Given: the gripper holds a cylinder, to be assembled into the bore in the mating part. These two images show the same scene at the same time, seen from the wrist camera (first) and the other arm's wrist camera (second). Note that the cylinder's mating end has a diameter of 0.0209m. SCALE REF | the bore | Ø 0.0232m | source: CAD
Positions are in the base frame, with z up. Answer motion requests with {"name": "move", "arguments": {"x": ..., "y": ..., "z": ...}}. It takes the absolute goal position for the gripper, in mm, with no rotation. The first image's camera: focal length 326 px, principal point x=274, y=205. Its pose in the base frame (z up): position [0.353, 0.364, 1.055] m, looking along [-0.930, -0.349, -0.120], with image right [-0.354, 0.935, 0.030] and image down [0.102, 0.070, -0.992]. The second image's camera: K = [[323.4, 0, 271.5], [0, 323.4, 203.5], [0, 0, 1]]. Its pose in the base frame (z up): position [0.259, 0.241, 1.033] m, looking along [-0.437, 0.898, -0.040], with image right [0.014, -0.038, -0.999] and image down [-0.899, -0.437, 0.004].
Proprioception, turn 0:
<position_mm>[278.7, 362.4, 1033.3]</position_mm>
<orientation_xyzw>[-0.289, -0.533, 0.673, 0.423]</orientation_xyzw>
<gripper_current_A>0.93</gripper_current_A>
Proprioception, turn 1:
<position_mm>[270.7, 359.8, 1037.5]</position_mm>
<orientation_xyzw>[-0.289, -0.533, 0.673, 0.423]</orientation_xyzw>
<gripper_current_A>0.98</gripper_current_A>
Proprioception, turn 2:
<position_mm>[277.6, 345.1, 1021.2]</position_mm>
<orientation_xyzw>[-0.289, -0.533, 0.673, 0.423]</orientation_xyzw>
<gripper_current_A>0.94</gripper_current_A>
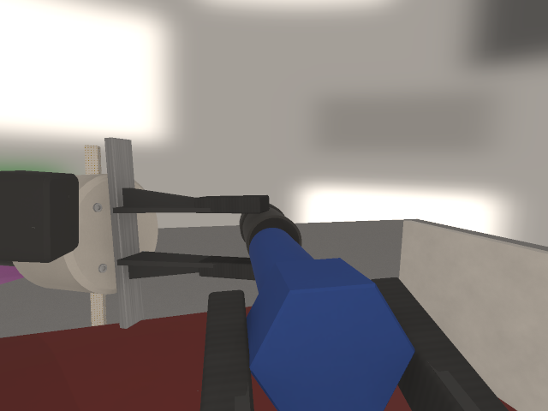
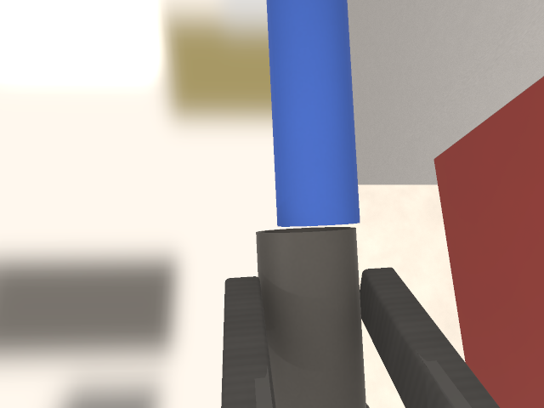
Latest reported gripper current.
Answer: 0.94 A
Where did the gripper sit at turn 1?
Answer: [270.7, 359.8, 1037.5]
